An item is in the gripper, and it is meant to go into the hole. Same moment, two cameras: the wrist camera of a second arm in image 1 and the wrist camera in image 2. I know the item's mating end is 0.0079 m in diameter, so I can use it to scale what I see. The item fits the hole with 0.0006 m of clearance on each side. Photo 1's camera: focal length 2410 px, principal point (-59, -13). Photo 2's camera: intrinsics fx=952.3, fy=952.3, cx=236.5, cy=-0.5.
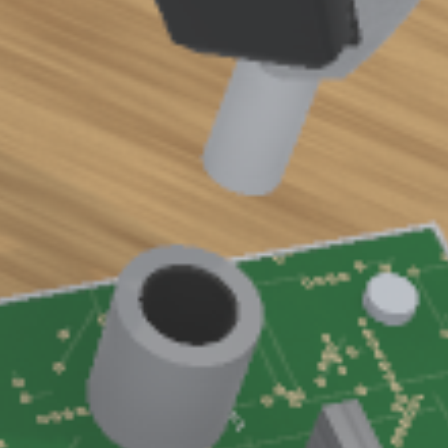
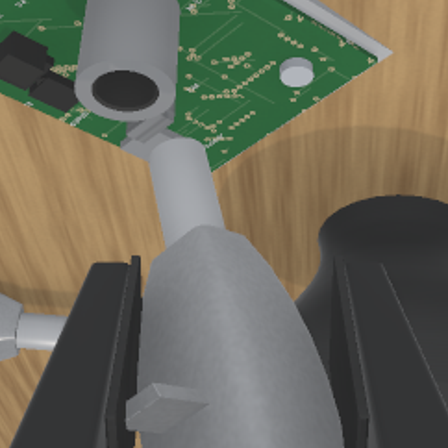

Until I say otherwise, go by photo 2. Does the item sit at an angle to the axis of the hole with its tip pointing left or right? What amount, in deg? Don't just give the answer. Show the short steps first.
Tip at (176, 154)
30 mm back along its center line: (224, 365)
If it were straight, that would be at (165, 373)
The difference has a component of 58.7 px right
At about 8.67 px/mm, that's 58.7 / 8.67 = 6.8 mm
Its rear end leans asin(6.8 / 30) = 13° that way, so its tip points left
=> 13 deg left
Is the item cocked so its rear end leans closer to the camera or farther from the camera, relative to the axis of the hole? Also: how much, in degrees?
2 deg closer
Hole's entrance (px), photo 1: (189, 304)
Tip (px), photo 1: (240, 170)
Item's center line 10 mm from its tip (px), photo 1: (271, 88)
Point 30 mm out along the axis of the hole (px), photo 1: (256, 99)
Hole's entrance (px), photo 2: (125, 91)
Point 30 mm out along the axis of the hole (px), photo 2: (105, 283)
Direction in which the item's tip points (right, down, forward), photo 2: [-0.23, -0.70, 0.68]
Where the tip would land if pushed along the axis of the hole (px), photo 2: (180, 86)
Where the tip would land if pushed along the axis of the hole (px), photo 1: (215, 246)
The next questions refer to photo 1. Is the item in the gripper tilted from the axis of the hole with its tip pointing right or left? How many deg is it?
2 deg left
